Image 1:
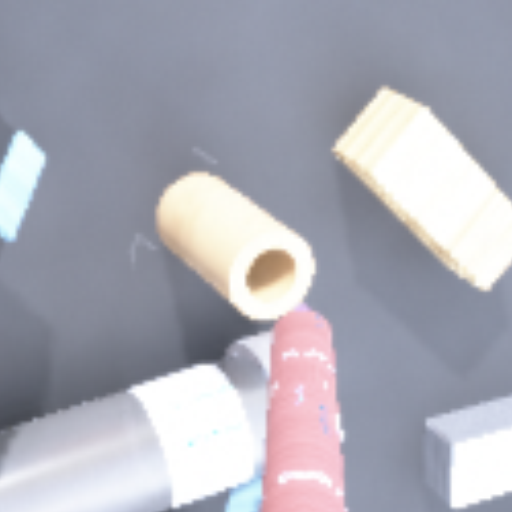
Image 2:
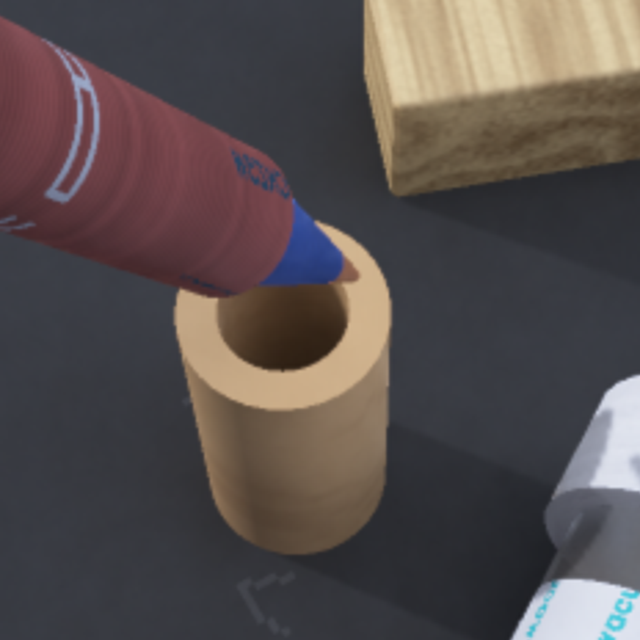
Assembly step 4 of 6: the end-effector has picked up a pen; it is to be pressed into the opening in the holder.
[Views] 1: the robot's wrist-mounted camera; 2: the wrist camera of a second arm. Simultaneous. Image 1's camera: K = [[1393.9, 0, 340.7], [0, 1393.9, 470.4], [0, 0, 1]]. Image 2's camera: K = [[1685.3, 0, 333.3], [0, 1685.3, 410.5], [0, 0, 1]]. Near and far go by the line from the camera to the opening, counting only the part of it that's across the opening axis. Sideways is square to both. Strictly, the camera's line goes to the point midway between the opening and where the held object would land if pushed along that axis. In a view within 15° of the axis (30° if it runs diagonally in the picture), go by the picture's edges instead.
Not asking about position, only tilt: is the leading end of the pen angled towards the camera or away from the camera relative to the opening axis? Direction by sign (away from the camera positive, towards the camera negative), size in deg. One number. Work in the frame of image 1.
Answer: 27

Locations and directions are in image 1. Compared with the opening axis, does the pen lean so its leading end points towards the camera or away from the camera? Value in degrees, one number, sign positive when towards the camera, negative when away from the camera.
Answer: -27
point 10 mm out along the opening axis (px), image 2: (277, 250)
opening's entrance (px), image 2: (282, 311)
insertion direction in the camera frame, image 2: [0.01, 0.41, 0.91]
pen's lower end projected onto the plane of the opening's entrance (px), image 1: (288, 294)
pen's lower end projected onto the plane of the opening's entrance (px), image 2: (354, 307)
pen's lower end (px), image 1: (301, 305)

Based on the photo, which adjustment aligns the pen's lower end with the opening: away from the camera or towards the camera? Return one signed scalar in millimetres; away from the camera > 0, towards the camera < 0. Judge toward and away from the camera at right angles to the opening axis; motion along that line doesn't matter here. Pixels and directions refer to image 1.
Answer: -5.7

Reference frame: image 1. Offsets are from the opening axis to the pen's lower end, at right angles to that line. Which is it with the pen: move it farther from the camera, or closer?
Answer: Move it closer to the camera, 5.7 mm.
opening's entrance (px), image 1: (271, 275)
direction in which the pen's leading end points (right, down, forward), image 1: [-0.03, -0.37, 0.93]
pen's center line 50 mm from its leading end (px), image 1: (302, 389)
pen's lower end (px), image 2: (353, 275)
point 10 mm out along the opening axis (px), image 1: (296, 295)

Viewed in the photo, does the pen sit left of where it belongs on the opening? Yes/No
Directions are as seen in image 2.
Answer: No

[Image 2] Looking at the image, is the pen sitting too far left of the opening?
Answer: No
